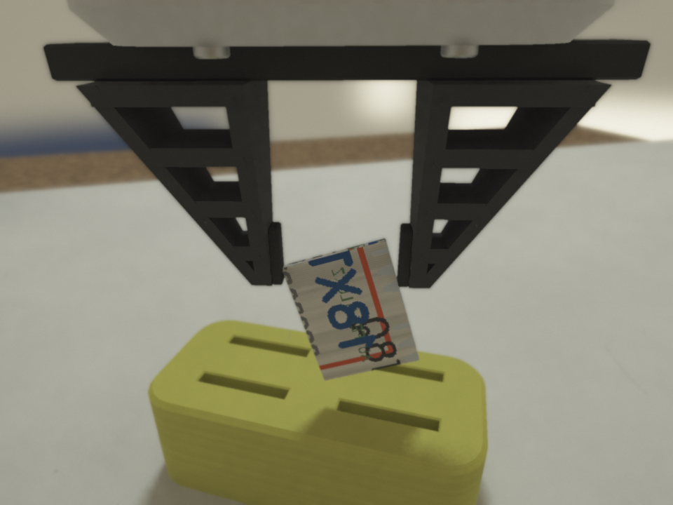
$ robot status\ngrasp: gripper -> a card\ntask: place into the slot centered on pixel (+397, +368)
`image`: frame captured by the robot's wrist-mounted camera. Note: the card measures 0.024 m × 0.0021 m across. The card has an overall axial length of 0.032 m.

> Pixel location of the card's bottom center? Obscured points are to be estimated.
(371,368)
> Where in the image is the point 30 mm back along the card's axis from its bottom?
(335,261)
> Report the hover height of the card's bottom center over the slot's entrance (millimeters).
10.7 mm
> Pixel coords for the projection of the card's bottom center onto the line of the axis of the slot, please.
(400,337)
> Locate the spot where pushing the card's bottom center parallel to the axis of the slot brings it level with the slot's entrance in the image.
(369,401)
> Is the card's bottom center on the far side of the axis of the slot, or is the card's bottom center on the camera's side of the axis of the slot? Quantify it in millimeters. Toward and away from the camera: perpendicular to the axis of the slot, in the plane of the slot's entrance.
Camera's side, 13.6 mm
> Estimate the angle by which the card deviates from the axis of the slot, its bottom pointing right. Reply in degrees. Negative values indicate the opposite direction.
17
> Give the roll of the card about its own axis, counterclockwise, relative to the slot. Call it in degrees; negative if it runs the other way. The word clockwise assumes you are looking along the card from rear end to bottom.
13
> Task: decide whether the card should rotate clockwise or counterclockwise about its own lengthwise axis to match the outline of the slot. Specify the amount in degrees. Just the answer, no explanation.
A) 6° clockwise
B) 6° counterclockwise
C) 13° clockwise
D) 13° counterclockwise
C
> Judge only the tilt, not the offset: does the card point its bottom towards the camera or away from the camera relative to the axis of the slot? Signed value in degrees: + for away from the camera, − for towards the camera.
-2
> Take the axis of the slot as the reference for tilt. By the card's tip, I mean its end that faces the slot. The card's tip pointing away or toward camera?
toward
